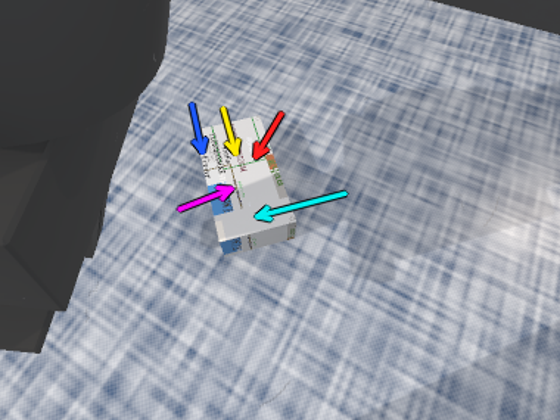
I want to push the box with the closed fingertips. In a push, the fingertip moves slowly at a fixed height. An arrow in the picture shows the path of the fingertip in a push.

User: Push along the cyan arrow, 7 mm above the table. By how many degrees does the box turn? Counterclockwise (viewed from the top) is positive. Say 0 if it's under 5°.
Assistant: -26
